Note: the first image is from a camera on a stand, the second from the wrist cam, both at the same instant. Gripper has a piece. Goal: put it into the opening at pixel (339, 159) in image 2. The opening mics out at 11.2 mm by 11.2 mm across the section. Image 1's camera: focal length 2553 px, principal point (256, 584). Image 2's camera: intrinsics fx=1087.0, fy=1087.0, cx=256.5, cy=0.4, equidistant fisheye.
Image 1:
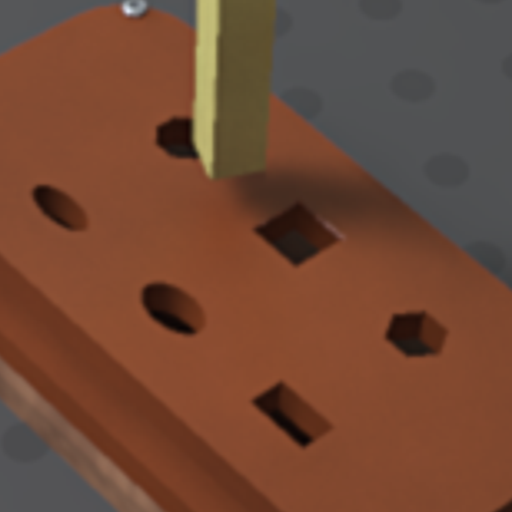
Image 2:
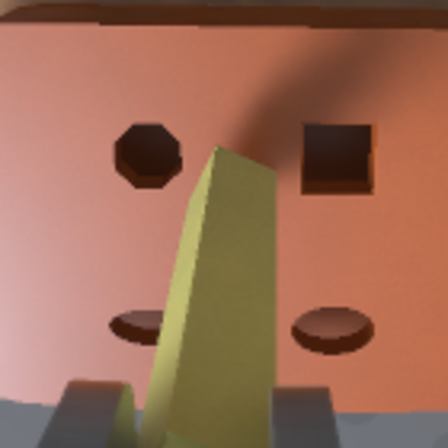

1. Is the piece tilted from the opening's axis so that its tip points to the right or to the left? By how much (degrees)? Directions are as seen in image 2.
1° right

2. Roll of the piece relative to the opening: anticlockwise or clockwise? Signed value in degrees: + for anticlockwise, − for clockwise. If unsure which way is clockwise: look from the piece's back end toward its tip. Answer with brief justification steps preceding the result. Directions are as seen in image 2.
Across its tip, its midline runs from (205, 173) to (260, 197)
Matched to the opening, that would run from (202, 184) to (263, 186)
So it's rolled about 24° clockwise
Answer: -24

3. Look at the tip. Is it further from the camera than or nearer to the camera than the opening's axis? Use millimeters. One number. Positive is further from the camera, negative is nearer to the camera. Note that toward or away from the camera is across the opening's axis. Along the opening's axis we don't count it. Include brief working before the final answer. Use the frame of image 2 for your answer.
Image 2: tip at (232, 185), opening at (339, 159)
Image 1: tip at (229, 156), opening at (297, 233)
Let g be the gap along the axis, d the offset away from image 2's camera, and s the offset to the right in image 2
s ≈ -16.5 mm
In image 2 it looks -0.2 mm out along the axis: 0.27 g + 0.95 d + 0.17 s = -0.2
In image 1 it looks 11.3 mm out along the axis: 0.7 g - 0.59 d - 0.41 s = 11.3
Solving: g = 7.1 mm, d = 0.7 mm
Answer: 0.7

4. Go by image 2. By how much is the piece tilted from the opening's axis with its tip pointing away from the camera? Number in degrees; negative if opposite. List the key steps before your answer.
Tip at (232, 185)
50 mm back along its center line: (214, 345)
If it were straight, that would be at (220, 317)
The difference has a component of 27.8 px further from the camera
At about 8.53 px/mm, that's 27.8 / 8.53 = 3.3 mm
Its back end leans asin(3.3 / 50) = 4° that way, so its tip points nearer to the camera
Answer: -4
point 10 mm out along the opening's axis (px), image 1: (304, 193)
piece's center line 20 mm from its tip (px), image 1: (233, 74)
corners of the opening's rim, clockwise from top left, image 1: (253, 229), (299, 201), (342, 238), (296, 266)
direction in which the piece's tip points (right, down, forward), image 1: [-0.04, 0.56, 0.83]
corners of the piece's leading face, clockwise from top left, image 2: (217, 147), (273, 172), (247, 222), (193, 198)
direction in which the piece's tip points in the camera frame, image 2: [0.02, -0.18, 0.98]
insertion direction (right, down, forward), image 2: [0.01, -0.12, 0.99]
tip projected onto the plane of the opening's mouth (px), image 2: (234, 172)
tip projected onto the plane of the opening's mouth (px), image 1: (225, 186)

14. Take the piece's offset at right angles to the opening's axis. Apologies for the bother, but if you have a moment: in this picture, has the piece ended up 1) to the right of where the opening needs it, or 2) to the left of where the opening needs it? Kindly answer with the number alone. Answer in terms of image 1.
2

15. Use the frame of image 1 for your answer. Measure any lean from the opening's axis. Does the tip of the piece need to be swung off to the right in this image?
No.

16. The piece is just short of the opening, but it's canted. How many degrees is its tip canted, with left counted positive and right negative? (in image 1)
-3°
